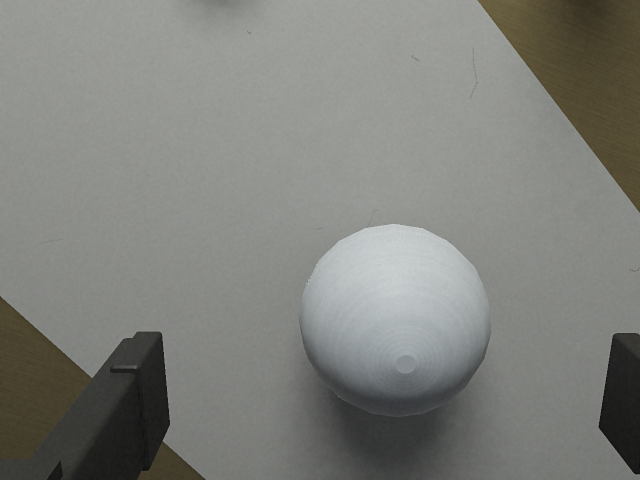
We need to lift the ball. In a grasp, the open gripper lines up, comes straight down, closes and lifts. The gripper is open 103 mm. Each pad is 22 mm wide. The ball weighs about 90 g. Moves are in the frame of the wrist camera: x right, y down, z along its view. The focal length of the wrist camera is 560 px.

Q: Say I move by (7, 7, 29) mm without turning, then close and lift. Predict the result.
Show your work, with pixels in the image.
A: Open fingertips: (217, 378) and (577, 379)
Their height above the table: 72 mm
Way in: clear.
Between the pads: nothing. They close 6 mm short of it.
Answer: The fingers miss it, and close on air.

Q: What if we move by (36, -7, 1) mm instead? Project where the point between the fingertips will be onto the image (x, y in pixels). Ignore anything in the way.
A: (538, 352)

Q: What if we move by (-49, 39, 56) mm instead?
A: (220, 453)

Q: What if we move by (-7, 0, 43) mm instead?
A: (346, 345)

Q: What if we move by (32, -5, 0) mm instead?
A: (518, 360)
